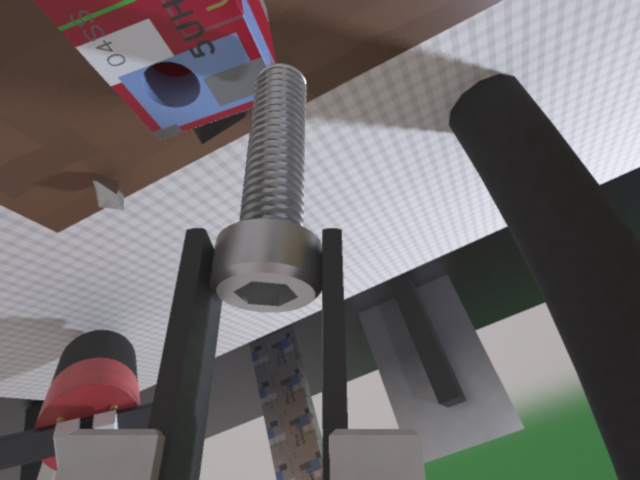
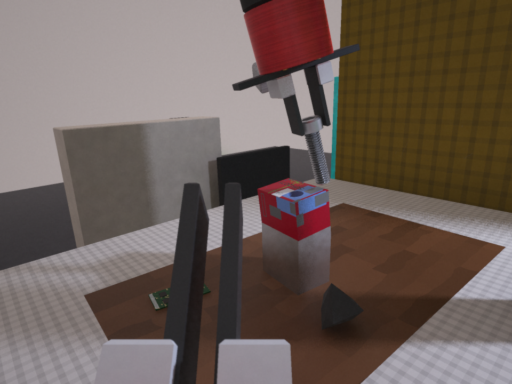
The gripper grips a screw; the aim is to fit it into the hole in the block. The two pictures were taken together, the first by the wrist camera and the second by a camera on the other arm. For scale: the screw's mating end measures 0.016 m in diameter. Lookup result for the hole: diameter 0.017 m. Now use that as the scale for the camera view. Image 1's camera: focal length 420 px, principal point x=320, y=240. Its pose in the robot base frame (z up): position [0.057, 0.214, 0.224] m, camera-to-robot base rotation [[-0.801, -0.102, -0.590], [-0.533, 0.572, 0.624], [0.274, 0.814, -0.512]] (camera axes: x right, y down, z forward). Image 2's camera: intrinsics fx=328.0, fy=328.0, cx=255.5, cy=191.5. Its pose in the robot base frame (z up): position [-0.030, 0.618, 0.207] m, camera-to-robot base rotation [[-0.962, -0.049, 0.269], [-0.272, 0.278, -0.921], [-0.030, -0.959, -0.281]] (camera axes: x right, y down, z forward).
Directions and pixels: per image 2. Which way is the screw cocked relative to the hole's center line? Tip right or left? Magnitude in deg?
9° right
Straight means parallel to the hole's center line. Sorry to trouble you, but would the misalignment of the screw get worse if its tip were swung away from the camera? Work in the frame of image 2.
Yes
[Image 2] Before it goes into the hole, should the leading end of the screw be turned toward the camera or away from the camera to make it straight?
toward
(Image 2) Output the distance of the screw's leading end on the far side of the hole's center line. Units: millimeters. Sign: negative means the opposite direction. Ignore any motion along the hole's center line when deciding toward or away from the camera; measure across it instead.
+15.0
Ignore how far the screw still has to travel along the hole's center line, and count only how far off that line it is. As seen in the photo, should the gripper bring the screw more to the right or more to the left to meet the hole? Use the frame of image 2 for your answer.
It should bring it more to the left.
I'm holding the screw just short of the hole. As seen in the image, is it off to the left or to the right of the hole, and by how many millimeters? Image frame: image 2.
To the right, 29.7 mm
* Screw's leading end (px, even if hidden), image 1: x=281, y=84
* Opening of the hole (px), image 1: x=171, y=85
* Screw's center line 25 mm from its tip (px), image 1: x=277, y=144
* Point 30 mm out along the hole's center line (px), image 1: x=170, y=159
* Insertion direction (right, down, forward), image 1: [-0.17, -0.85, 0.50]
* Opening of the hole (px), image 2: x=295, y=193
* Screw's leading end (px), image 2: x=323, y=182
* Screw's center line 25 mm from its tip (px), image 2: x=318, y=160
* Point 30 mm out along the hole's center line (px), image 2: x=292, y=166
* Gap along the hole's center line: 5.6 mm
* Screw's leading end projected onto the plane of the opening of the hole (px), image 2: x=323, y=186
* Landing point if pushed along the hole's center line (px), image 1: x=279, y=72
